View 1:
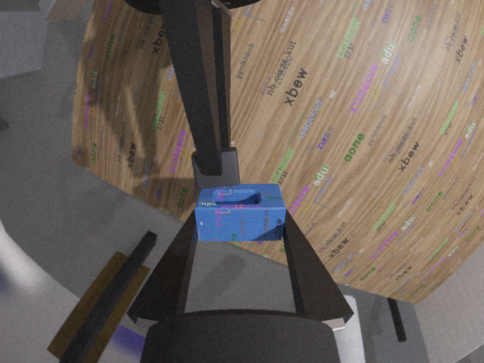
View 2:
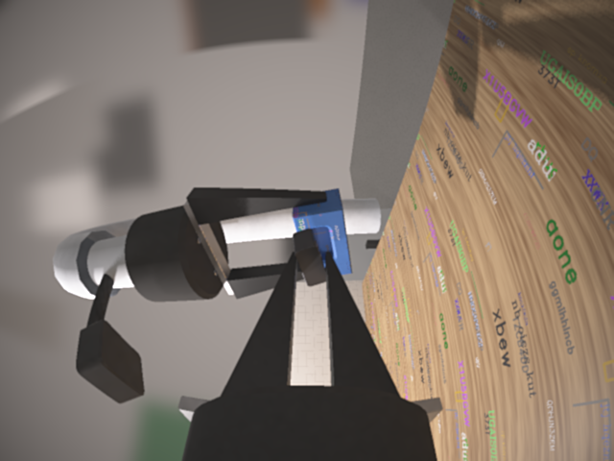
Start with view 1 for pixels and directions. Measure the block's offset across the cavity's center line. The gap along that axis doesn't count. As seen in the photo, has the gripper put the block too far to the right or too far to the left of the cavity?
It has put it too far to the left.

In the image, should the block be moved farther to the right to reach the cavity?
Yes

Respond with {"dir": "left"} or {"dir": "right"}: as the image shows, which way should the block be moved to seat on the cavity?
{"dir": "right"}

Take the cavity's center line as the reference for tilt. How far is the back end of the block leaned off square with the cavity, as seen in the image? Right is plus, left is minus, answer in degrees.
-5°

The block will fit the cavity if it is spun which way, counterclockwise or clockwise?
clockwise

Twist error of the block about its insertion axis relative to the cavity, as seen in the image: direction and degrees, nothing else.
counterclockwise 5°

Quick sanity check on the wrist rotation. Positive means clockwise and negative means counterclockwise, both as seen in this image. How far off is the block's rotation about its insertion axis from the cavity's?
-5°

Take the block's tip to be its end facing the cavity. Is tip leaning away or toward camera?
toward

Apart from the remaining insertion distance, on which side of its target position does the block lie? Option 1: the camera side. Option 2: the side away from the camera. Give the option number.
1

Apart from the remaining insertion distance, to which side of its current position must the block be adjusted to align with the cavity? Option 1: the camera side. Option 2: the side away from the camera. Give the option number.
2

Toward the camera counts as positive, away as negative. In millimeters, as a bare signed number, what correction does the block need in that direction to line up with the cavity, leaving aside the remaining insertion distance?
-6.0

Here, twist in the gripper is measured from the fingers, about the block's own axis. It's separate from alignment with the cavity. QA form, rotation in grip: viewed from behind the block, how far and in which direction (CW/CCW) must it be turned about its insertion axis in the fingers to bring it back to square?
16° CW

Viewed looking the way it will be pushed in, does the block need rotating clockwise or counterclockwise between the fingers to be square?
clockwise

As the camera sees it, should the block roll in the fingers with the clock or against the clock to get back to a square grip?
with the clock
